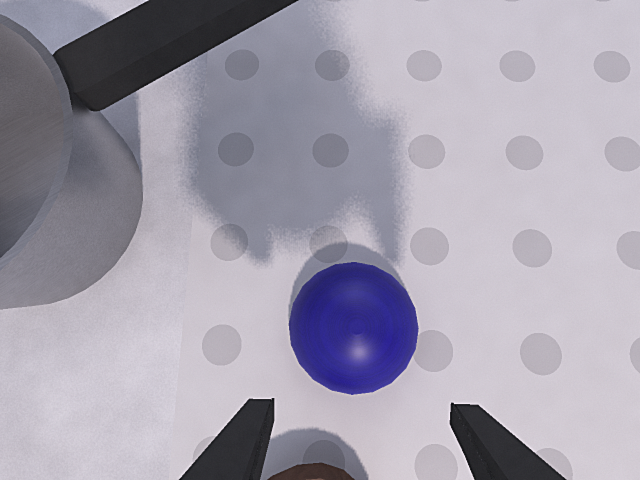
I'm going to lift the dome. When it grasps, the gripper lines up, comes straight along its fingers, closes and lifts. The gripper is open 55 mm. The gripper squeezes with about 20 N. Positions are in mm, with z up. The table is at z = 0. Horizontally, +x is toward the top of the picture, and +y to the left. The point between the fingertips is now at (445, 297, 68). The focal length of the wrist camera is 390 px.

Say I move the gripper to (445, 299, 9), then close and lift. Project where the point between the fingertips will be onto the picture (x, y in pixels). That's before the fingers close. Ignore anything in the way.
(348, 382)

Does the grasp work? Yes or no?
No
